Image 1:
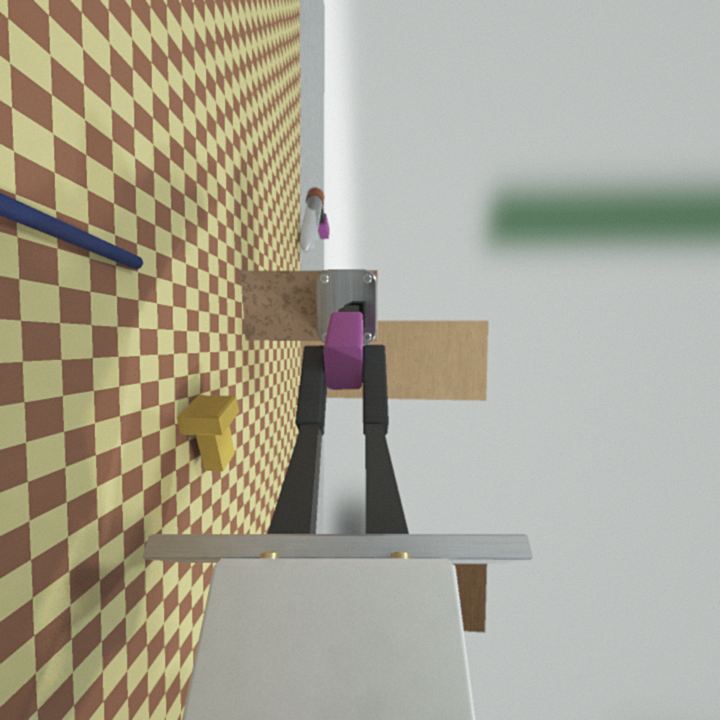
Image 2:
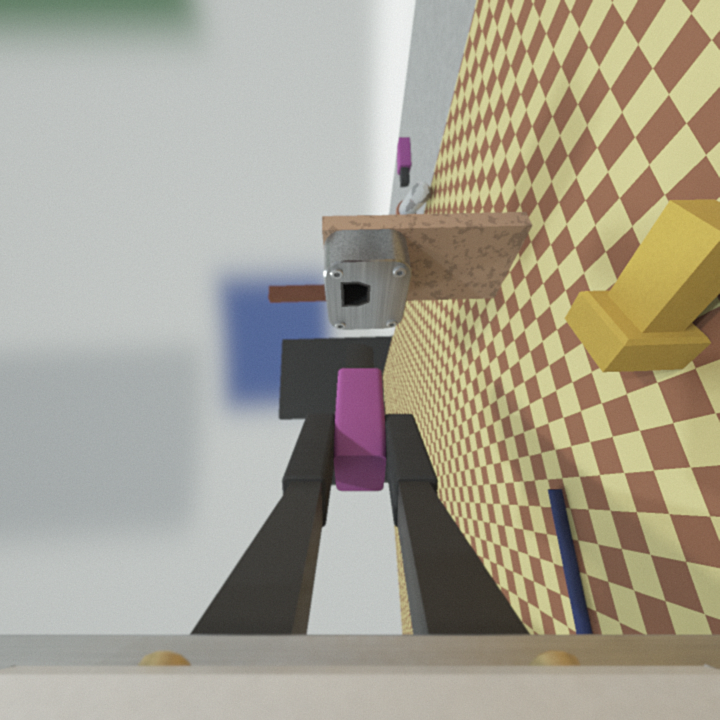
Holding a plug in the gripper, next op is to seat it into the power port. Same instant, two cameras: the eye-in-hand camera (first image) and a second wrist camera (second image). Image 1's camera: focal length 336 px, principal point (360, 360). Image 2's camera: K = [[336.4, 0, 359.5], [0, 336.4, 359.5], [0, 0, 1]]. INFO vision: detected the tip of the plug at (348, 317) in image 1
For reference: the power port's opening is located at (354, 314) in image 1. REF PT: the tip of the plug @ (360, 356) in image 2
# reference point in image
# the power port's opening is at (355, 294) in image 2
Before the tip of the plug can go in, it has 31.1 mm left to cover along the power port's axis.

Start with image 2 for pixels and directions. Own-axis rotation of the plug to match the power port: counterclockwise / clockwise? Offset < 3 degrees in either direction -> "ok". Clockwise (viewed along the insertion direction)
ok

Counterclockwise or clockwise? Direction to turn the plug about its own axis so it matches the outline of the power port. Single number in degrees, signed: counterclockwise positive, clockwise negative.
0

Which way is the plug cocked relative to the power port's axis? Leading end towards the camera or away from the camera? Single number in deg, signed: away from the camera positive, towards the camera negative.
18

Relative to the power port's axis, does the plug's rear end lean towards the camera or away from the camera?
towards

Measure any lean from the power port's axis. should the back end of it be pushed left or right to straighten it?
right
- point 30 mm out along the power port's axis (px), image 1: (349, 318)
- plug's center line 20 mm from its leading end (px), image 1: (346, 334)
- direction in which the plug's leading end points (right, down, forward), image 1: [0.01, -0.49, 0.87]
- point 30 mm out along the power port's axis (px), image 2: (358, 353)
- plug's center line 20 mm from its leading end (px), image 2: (360, 394)
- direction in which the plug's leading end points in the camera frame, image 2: [0.00, -0.66, 0.75]
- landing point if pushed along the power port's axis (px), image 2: (356, 295)
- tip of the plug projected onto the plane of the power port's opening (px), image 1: (353, 313)
